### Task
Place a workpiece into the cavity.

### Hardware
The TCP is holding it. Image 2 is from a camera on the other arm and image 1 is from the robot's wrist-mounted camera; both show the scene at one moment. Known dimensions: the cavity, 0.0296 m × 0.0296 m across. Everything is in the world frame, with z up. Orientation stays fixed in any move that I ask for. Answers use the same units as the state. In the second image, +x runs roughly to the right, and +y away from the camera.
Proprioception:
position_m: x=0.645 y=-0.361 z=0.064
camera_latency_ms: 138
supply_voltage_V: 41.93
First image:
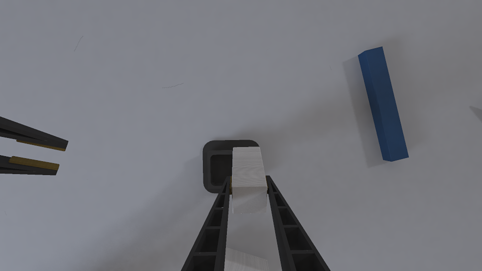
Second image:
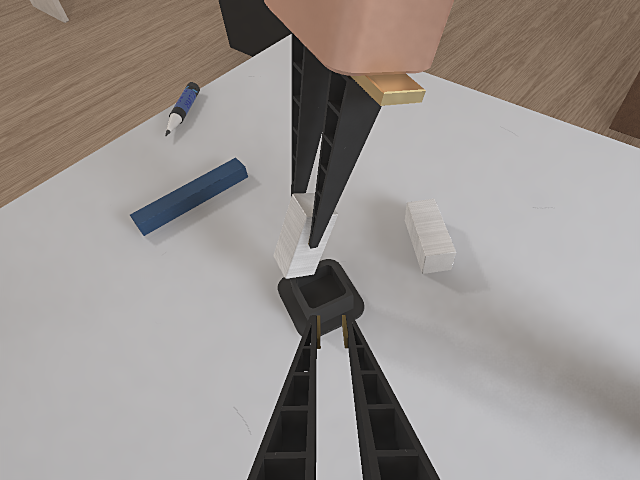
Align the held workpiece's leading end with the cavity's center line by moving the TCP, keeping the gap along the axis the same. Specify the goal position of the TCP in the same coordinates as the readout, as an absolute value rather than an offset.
x=0.664 y=-0.374 z=0.064
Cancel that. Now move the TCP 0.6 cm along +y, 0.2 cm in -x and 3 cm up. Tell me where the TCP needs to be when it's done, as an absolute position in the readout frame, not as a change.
x=0.643 y=-0.355 z=0.094
